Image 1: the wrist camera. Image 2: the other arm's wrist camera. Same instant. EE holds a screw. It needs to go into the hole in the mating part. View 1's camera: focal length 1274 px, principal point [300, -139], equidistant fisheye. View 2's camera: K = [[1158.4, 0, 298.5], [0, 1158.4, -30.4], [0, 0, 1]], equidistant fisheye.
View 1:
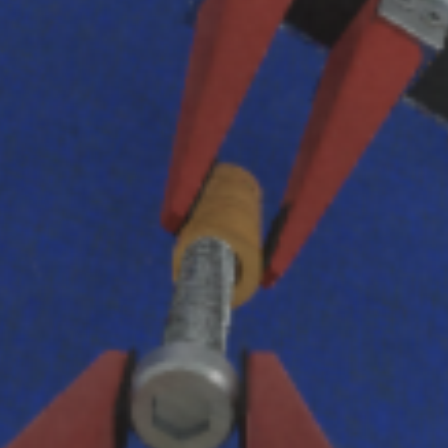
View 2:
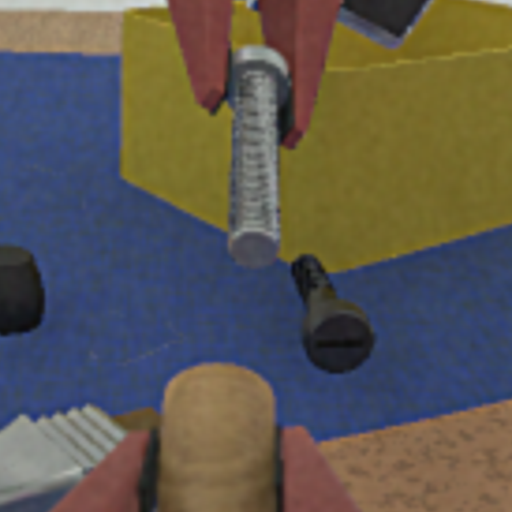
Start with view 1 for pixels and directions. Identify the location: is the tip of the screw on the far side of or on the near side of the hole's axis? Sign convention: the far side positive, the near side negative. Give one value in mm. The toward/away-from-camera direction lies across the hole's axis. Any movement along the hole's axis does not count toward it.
-9
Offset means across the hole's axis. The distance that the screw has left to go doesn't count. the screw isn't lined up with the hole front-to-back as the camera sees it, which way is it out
forward, toward the camera
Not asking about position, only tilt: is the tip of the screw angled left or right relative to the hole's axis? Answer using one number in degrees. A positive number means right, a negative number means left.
+1
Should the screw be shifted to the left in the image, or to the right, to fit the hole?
It should be shifted to the right.
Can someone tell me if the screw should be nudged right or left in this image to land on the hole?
It should be nudged right.
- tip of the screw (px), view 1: [208, 260]
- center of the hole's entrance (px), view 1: [216, 269]
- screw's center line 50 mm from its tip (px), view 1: [184, 397]
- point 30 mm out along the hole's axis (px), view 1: [209, 334]
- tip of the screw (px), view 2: [253, 249]
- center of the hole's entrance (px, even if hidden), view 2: [219, 402]
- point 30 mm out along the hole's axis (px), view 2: [222, 266]
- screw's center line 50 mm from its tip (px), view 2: [255, 84]
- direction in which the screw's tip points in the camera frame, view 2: [0.03, 0.41, -0.91]
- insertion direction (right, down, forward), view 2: [0.04, 0.41, -0.91]
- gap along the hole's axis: 24 mm
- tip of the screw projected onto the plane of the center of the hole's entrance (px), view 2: [255, 360]
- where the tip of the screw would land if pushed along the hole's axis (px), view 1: [214, 216]
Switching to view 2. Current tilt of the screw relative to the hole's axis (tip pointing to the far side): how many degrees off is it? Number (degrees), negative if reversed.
0
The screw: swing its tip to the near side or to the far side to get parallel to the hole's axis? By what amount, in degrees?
0°
